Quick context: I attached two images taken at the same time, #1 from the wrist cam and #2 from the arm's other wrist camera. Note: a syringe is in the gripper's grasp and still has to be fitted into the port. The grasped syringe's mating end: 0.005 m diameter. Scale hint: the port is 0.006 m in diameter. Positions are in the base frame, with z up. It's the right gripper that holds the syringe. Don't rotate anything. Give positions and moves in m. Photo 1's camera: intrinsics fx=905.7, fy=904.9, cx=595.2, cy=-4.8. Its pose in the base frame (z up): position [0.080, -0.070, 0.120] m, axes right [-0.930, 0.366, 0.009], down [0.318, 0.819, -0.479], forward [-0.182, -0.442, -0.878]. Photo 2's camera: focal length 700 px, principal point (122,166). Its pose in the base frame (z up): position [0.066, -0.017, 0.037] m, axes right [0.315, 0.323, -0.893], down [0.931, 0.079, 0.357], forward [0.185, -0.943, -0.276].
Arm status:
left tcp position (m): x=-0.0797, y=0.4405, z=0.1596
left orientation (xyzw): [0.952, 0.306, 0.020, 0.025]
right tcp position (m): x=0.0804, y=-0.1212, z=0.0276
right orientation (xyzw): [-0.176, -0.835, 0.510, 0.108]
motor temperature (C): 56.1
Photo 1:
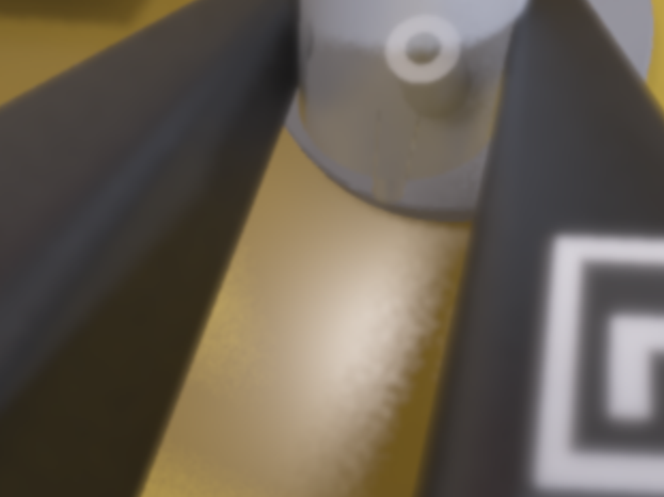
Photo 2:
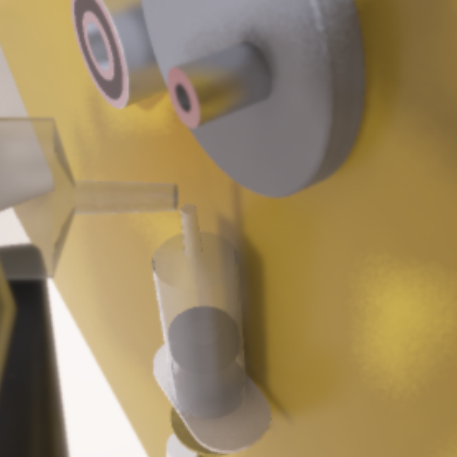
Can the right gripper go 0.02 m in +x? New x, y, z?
x=0.1004, y=-0.1212, z=0.0276

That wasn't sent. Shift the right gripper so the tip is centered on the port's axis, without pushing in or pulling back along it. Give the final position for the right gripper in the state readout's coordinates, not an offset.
x=0.0706, y=-0.1484, z=0.0276
